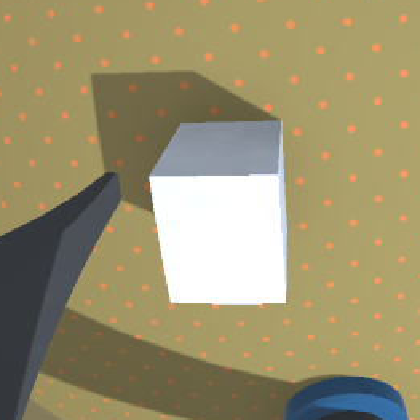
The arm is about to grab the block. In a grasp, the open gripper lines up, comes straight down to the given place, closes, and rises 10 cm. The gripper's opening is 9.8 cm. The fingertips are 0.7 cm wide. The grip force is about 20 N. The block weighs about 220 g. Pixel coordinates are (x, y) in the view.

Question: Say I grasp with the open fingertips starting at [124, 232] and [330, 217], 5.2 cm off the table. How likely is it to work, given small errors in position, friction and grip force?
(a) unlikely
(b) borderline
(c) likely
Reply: c
